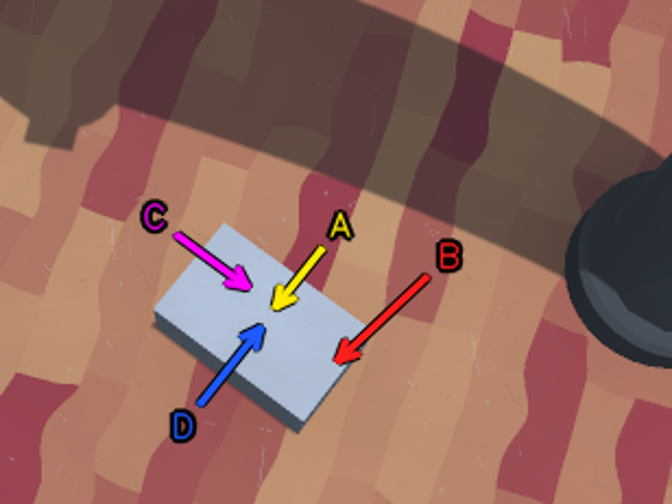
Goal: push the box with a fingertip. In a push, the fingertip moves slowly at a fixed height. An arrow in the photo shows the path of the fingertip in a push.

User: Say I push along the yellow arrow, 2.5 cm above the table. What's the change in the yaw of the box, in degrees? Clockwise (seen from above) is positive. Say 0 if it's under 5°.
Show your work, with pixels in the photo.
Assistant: The push goes from (321, 249) to (276, 306).
In the photo, it goes mostly down.
The center of mass is at (261, 330). Projected to the push's height, it's at (262, 323).
The push's line passes through the center of mass.
Pushing down, through the center of mass, slides it with almost no turn.
Answer: 0
